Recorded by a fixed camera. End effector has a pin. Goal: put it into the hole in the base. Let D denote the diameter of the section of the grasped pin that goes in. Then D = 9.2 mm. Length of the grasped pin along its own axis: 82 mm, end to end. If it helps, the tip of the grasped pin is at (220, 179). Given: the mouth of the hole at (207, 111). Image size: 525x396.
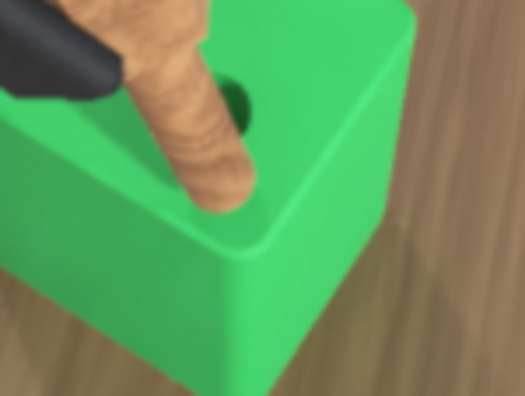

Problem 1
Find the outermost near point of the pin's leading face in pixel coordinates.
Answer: (220, 210)

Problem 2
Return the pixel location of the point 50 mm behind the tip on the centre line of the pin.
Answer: (134, 16)

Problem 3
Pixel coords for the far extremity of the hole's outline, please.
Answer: (207, 71)

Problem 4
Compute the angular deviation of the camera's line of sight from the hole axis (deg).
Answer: 26°

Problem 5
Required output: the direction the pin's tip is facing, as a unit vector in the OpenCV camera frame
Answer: [0.13, 0.49, 0.86]

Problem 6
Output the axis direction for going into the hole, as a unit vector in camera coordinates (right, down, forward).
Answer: [-0.04, 0.56, 0.83]

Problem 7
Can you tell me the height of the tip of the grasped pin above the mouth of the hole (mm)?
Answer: 4 mm

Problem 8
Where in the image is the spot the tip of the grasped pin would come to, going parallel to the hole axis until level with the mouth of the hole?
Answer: (220, 190)

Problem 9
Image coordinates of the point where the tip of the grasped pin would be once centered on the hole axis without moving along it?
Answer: (207, 99)

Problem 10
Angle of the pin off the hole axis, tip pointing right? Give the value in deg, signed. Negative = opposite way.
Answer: 10

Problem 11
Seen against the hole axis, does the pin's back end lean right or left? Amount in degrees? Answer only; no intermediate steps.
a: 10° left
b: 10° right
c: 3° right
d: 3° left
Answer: a

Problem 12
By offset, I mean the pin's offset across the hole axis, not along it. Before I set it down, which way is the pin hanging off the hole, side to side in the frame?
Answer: Right

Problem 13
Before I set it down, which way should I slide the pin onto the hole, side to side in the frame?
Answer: Left

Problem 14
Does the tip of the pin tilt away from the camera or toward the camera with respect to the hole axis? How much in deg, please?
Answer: Away, 4°

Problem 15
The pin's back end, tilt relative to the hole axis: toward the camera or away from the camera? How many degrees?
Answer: Toward, 4°

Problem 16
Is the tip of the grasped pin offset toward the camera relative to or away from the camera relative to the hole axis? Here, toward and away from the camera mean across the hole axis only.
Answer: Toward
